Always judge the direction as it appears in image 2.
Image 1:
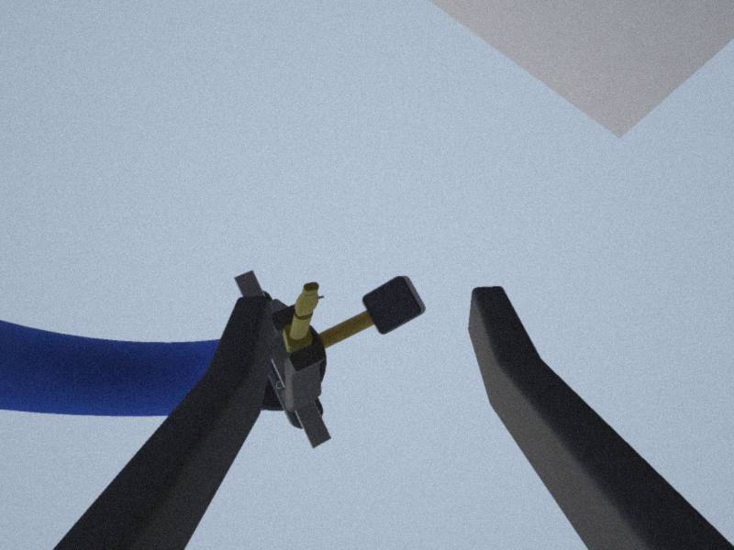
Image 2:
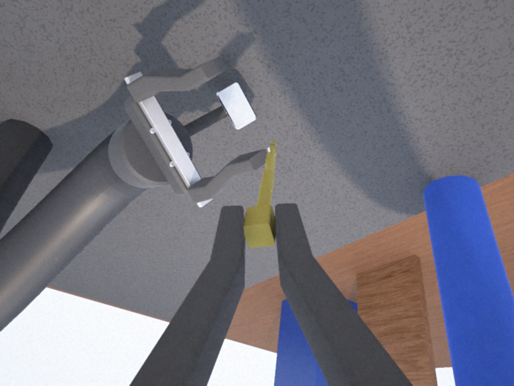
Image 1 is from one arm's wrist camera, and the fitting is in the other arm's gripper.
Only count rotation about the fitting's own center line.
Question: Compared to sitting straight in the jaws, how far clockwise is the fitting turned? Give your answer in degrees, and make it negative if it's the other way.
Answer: -11.9
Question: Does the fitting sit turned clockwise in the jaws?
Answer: no
